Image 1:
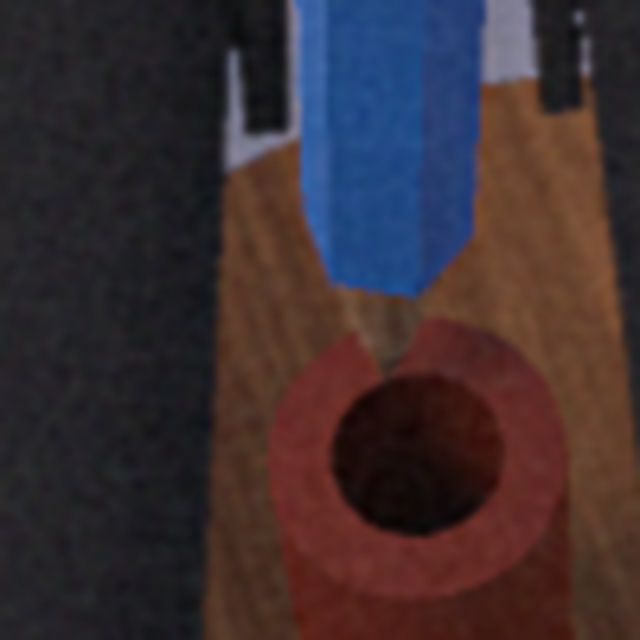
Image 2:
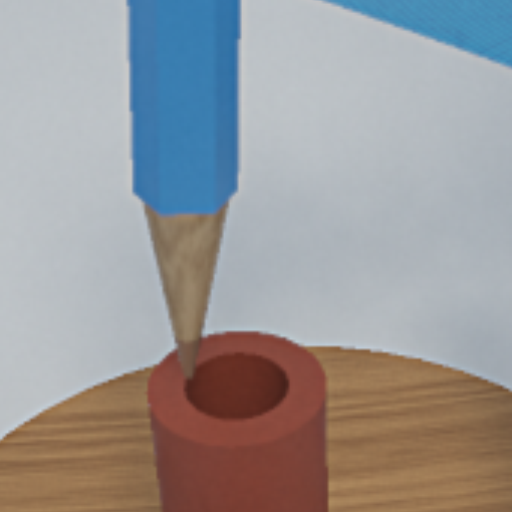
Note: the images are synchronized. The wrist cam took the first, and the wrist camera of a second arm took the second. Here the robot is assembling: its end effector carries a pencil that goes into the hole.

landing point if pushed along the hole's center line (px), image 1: [388, 387]
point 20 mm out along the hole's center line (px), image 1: [401, 316]
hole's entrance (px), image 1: [417, 453]
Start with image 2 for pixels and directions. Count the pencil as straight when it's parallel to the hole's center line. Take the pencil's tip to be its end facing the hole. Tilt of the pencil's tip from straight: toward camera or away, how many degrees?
Toward, 3°
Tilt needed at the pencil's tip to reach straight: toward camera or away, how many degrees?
Away, 3°
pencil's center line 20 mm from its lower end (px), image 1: [387, 243]
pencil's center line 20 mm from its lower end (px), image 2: [186, 216]
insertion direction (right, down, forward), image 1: [0.03, 0.62, 0.79]
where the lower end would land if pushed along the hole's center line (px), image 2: [189, 390]
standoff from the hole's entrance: 0.0022 m
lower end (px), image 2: [188, 375]
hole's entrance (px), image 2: [236, 385]
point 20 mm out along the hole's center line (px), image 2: [226, 234]
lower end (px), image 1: [386, 372]
